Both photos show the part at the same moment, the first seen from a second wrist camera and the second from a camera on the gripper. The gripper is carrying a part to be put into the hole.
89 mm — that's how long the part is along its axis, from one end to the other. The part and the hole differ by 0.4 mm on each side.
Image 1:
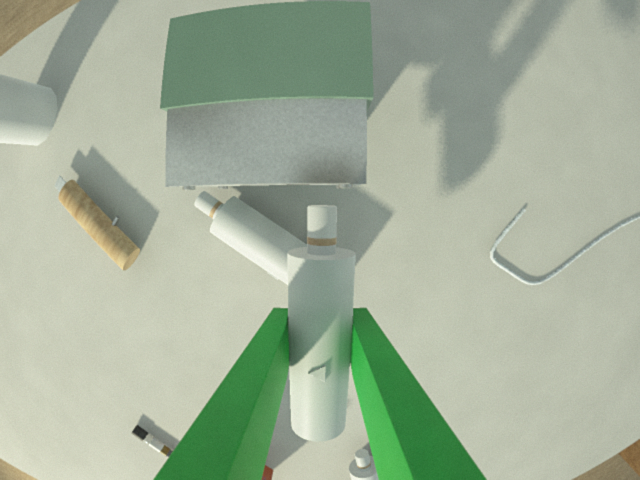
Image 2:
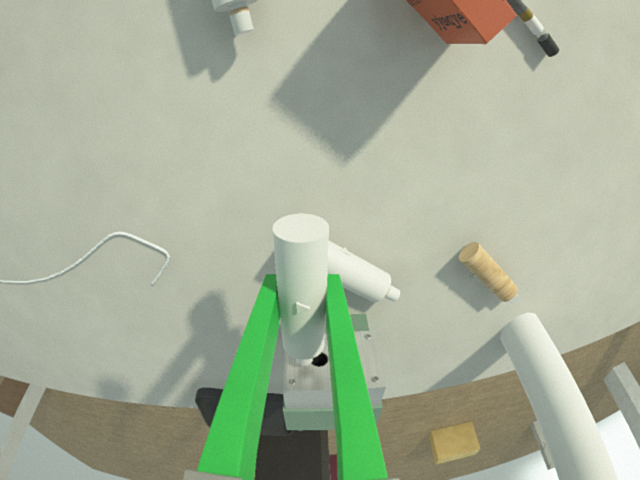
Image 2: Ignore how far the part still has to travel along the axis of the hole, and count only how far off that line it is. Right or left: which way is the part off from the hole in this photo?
It's off to the left.
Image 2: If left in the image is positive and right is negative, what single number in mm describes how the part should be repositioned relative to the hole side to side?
-8.8 mm
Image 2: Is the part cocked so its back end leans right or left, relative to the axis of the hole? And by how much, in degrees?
right, 1°
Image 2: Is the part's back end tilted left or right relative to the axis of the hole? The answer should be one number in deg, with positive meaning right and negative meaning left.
+1
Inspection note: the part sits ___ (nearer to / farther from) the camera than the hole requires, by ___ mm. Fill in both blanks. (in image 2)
Nearer to, 5.0 mm
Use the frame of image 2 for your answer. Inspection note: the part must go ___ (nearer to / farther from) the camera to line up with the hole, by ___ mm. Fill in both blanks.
Farther from, 5.0 mm
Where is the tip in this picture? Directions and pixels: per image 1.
(322, 205)
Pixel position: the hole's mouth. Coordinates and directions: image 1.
(297, 184)
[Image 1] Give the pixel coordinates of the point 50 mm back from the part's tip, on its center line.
(319, 344)
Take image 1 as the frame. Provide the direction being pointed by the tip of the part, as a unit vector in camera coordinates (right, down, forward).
[0.02, -0.99, -0.16]
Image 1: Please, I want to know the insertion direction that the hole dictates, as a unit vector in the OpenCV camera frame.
[0.01, -0.99, -0.16]
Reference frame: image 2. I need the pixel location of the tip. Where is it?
(304, 359)
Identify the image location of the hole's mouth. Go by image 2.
(319, 359)
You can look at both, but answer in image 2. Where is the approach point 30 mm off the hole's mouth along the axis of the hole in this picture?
(319, 327)
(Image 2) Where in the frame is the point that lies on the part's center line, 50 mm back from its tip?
(302, 298)
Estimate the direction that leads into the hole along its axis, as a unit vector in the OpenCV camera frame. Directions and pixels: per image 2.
[-0.01, 0.84, 0.54]
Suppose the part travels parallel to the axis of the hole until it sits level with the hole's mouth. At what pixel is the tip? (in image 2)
(304, 366)
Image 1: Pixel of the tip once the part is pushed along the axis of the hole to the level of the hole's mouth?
(322, 184)
